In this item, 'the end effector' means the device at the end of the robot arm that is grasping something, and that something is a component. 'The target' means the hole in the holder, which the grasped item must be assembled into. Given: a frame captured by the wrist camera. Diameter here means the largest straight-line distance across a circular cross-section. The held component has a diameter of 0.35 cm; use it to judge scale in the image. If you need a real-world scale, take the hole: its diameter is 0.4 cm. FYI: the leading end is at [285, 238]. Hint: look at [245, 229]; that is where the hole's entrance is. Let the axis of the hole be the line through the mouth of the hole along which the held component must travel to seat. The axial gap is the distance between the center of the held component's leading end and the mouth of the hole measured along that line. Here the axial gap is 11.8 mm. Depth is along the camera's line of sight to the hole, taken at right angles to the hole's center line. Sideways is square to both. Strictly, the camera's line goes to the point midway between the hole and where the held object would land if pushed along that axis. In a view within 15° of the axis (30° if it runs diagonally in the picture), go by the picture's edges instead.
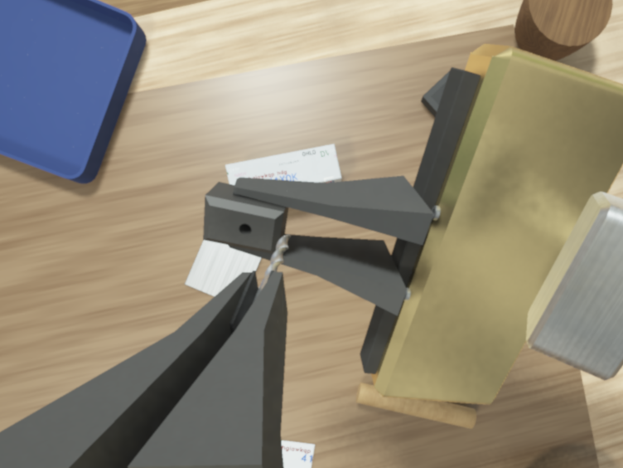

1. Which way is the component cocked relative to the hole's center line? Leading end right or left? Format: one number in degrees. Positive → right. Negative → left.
0.0

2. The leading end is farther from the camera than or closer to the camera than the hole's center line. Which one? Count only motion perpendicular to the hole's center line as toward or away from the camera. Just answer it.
closer

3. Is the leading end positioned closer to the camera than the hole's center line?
yes

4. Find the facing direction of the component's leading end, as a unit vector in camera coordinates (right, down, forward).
[-0.02, -0.50, 0.87]

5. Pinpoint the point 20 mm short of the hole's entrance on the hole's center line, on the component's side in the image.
[229, 256]

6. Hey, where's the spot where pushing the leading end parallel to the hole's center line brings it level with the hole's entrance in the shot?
[291, 223]

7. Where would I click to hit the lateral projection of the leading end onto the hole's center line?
[236, 244]
